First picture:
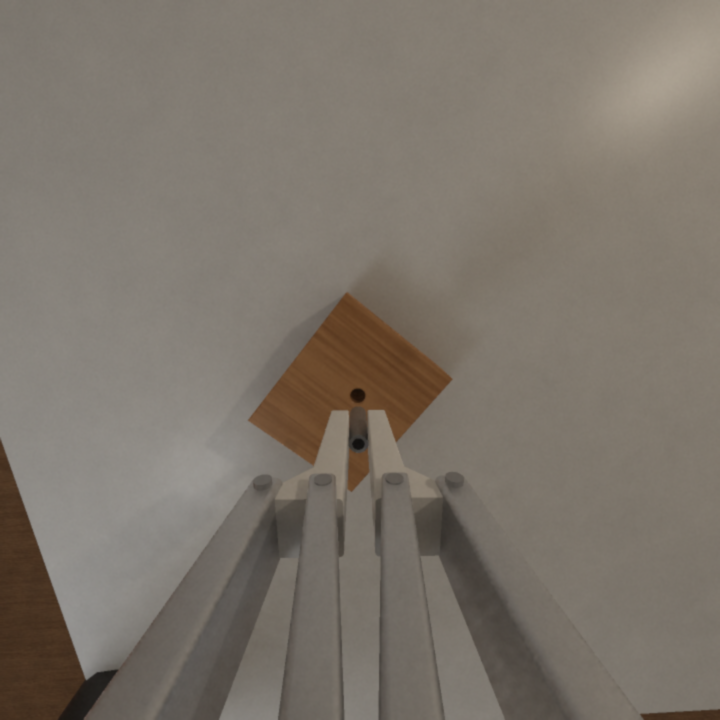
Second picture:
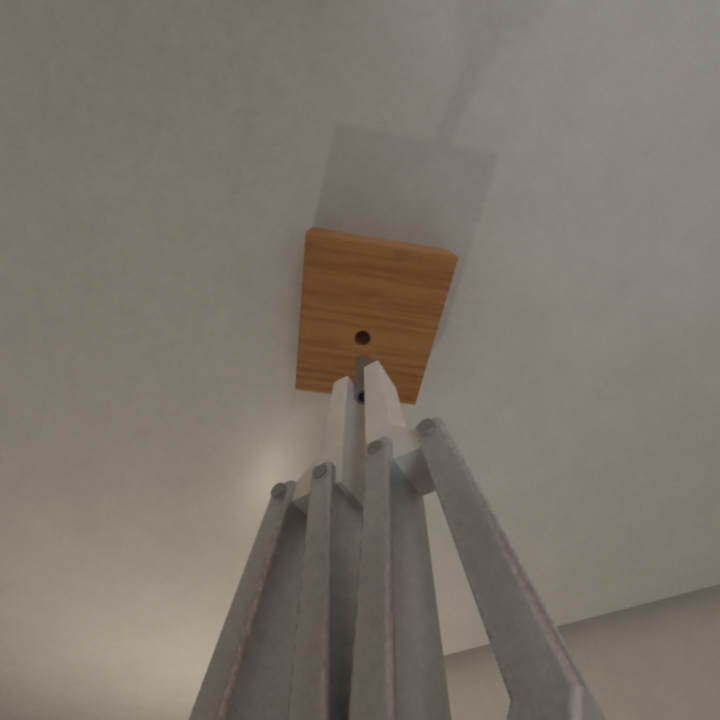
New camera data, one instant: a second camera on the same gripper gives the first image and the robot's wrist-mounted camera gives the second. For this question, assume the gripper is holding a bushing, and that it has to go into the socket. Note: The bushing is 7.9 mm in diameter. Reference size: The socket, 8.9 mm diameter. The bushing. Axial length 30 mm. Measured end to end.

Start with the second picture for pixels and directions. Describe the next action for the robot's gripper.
It's lined up and straight, so slide it straight in.

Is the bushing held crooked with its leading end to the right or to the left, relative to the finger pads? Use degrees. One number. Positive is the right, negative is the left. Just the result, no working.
0
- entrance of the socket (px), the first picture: (357, 396)
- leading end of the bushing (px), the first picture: (358, 413)
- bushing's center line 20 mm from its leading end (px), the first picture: (358, 432)
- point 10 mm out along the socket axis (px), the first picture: (357, 402)
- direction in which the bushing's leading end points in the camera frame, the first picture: [-0.01, -0.23, 0.97]
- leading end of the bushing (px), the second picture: (363, 361)
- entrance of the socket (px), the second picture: (362, 338)
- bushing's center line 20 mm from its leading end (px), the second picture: (363, 383)
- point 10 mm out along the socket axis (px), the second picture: (362, 346)
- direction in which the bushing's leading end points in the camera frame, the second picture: [0.00, -0.48, 0.88]
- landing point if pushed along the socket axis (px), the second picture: (362, 339)
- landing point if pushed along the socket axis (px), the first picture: (357, 395)
